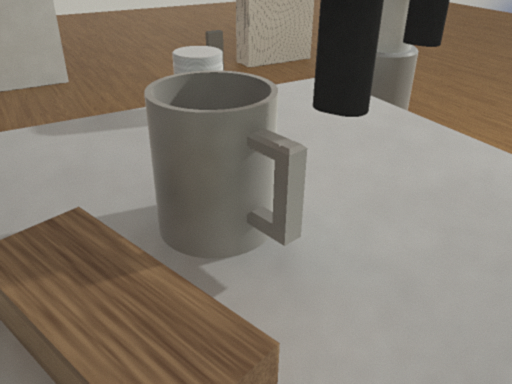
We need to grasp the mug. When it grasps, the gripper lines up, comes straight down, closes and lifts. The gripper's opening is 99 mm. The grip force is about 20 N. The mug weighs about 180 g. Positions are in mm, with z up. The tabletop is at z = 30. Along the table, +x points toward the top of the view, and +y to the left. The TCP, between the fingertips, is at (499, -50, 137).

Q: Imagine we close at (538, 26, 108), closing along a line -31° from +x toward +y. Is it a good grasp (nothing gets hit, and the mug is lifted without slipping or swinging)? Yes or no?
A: Yes
